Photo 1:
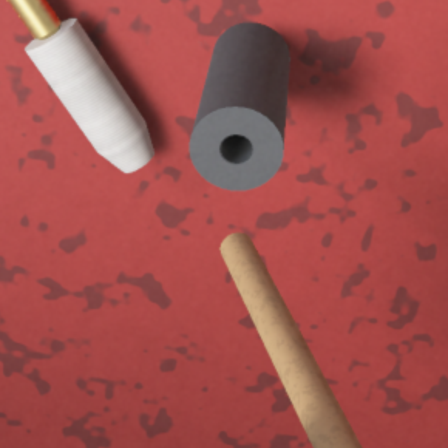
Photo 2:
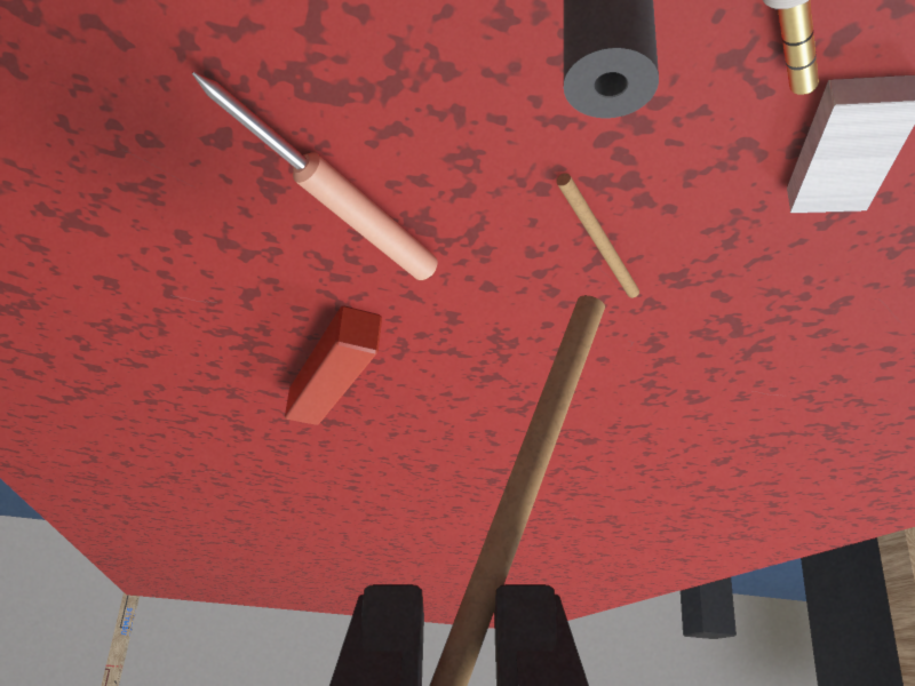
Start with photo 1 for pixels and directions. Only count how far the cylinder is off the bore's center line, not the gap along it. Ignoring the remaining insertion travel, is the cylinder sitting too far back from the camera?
No.

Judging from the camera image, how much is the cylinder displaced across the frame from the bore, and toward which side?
2.2 mm toward the right

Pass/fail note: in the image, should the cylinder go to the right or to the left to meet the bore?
To the left

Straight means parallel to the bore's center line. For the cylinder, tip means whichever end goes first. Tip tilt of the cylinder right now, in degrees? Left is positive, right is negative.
+18°

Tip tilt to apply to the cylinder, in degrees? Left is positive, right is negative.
-18°

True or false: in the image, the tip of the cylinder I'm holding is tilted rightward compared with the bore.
False
